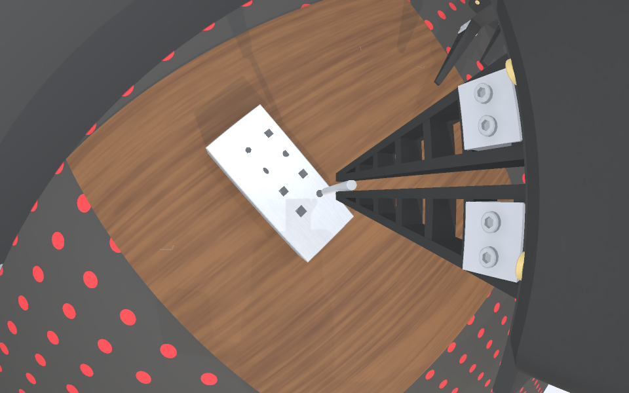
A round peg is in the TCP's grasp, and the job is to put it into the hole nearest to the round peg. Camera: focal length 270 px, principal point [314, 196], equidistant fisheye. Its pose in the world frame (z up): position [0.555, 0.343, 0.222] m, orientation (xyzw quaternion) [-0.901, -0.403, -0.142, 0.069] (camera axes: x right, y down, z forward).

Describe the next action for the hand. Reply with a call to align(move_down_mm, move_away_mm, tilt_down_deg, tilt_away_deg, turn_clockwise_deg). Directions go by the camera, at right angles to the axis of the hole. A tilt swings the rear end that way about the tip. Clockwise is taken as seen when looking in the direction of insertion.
align(1.1, 3.3, 2, 8, 0)

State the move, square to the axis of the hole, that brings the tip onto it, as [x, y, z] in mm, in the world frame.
[2.9, 2.0, 0.0]

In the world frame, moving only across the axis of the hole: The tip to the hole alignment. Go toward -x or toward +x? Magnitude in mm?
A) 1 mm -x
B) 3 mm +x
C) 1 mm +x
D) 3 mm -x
B

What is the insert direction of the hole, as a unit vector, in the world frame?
[0.00, 0.00, -1.00]

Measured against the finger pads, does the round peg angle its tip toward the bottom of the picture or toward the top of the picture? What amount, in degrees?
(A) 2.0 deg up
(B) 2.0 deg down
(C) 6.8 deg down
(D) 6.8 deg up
B
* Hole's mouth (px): [319, 193]
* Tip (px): [325, 191]
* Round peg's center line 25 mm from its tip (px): [333, 189]
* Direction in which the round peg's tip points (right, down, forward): [-0.17, 0.04, 0.99]
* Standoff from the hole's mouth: 20 mm
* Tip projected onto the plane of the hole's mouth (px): [315, 192]
